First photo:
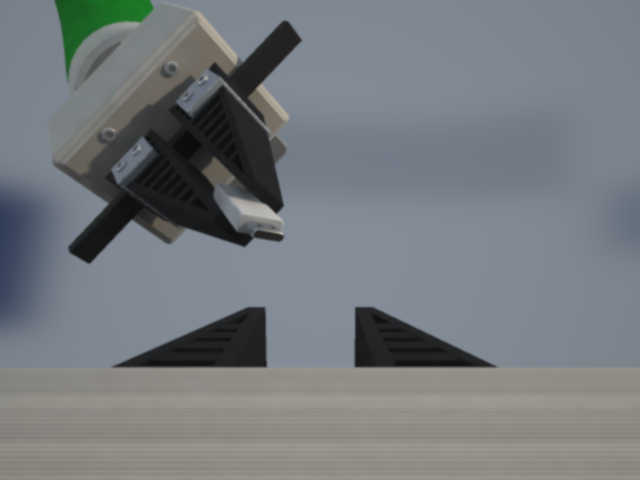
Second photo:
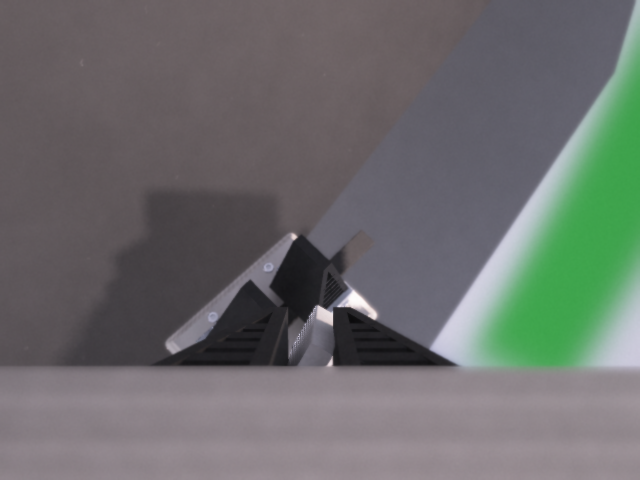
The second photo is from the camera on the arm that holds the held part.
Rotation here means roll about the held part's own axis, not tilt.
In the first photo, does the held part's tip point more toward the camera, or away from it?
toward
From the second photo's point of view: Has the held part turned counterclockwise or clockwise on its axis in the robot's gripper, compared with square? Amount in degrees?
clockwise, 30 deg
